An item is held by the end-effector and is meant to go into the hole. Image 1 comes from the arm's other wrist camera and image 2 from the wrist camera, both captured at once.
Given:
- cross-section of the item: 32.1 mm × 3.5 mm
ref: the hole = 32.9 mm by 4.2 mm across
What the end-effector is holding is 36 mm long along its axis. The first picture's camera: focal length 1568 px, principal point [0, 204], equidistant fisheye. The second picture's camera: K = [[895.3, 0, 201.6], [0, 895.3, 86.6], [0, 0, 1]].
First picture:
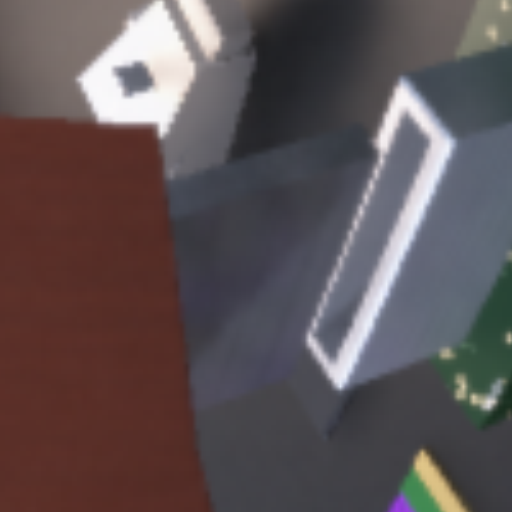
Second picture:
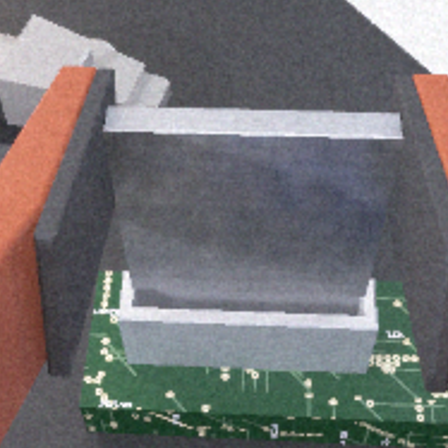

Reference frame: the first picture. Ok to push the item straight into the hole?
Yes. It's lined up and straight, so slide it straight in.
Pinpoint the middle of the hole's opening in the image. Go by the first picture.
[366, 247]
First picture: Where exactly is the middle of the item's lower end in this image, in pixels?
[325, 259]
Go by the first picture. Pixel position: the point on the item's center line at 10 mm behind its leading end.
[229, 292]
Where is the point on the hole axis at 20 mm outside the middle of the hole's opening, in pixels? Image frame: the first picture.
[173, 313]
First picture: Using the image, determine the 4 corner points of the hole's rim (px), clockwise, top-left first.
[404, 105], [432, 141], [333, 368], [311, 335]
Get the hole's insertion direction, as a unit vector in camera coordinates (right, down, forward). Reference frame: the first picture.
[0.91, -0.27, 0.32]
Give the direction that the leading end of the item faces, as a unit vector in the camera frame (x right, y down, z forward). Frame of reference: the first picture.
[0.91, -0.27, 0.32]
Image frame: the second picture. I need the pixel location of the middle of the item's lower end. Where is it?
[248, 282]
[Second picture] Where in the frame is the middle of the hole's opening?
[247, 298]
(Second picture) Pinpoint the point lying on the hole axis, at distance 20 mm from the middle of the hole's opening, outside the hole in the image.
[249, 224]
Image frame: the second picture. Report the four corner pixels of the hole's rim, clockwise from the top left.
[134, 280], [363, 288], [365, 316], [131, 307]
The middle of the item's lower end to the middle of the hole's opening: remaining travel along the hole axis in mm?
4.4 mm
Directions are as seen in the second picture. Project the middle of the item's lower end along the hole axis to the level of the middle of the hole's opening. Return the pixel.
[247, 296]
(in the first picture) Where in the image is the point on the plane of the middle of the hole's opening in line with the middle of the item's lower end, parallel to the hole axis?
[365, 245]
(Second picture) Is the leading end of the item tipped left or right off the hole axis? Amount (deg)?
0°
